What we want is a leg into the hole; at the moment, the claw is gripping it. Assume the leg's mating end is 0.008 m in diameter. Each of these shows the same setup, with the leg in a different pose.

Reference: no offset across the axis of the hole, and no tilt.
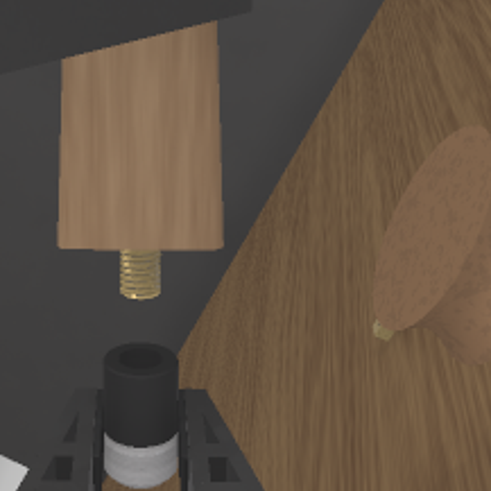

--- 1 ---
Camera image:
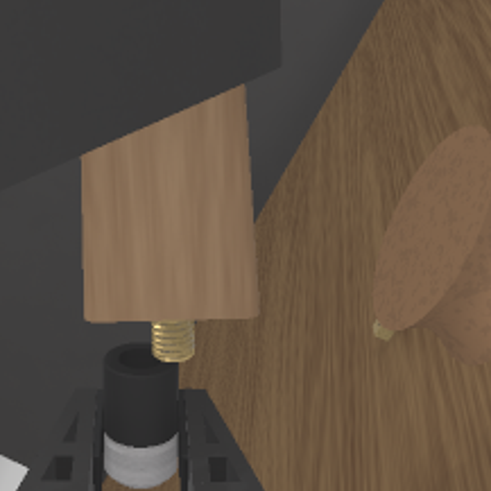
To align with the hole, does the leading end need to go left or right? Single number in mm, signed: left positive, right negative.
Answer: 6.3
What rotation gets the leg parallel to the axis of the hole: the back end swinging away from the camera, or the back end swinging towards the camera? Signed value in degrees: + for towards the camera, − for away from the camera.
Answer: -2
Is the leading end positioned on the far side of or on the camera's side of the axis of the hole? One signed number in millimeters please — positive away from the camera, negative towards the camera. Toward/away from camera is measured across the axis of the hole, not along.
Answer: -8.2
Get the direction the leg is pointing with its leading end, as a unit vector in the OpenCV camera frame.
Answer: [0.05, 0.98, 0.20]

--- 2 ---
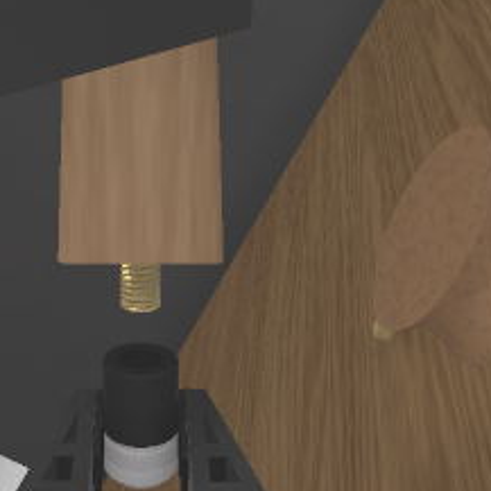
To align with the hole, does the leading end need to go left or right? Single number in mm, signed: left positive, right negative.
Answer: 0.0
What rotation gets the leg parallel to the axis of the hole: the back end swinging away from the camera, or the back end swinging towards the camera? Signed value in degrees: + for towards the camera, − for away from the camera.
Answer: 0
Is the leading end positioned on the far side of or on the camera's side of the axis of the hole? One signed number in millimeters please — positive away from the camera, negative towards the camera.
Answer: 0.0
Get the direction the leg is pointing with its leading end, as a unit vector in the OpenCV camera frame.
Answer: [0.00, 0.99, 0.16]

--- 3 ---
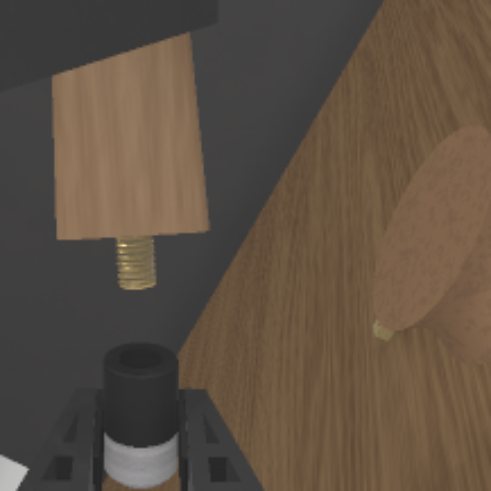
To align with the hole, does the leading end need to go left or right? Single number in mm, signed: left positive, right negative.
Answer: -0.5
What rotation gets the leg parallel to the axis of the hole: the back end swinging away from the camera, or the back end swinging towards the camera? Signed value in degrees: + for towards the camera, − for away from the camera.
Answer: 5
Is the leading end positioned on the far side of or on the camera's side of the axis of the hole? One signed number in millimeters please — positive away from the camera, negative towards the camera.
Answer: 10.0
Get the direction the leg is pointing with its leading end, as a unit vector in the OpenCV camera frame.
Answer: [0.06, 0.99, 0.08]

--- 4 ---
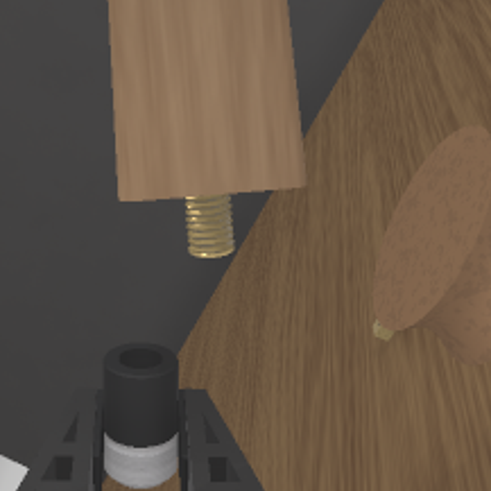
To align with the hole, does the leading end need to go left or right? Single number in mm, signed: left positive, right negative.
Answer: 12.8
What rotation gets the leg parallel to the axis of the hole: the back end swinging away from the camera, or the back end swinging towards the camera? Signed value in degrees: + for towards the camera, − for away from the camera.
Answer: 1
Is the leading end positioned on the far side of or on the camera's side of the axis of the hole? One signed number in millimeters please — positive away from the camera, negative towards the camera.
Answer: -14.1
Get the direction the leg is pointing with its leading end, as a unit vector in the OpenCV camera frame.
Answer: [0.09, 0.99, 0.14]

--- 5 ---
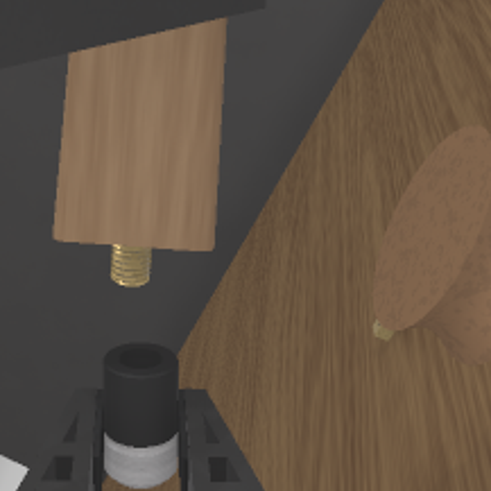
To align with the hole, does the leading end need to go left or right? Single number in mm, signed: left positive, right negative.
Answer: -2.1
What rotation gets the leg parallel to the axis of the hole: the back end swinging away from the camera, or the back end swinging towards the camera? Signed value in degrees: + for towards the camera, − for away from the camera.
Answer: -6
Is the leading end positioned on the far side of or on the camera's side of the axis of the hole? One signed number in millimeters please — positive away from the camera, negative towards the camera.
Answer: 4.8
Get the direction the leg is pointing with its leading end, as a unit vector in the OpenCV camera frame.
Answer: [-0.06, 0.96, 0.26]

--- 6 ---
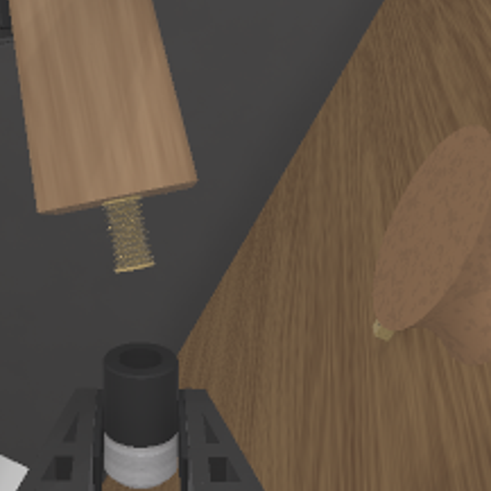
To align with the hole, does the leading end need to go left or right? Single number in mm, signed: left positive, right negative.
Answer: -1.0
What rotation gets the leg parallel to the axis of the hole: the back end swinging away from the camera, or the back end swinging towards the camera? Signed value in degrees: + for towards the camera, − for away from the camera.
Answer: 17
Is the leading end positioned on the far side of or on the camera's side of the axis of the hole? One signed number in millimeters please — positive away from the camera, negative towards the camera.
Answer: -1.4
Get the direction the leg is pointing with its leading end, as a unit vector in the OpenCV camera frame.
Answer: [0.19, 0.97, -0.14]

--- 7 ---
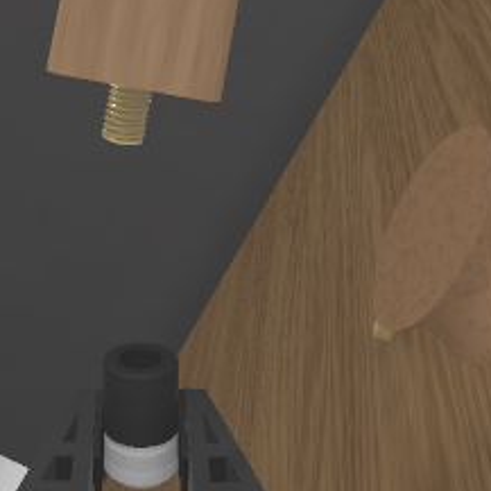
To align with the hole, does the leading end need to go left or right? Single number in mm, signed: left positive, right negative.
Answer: -3.4
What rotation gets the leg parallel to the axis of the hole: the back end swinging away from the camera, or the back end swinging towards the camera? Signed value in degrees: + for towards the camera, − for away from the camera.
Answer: -8
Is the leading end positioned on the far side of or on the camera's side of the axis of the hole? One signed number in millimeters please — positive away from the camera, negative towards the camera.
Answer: -2.5
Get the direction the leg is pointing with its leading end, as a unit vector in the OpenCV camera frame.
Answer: [-0.18, 0.94, 0.28]
